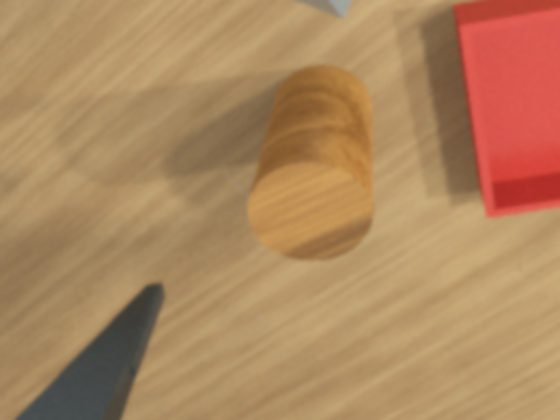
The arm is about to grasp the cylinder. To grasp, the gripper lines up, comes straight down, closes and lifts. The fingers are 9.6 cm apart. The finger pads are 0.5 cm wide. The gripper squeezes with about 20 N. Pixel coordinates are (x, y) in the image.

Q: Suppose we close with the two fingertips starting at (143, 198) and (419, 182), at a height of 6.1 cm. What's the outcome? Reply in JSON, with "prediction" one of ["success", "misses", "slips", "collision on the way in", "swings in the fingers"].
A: {"prediction": "success"}
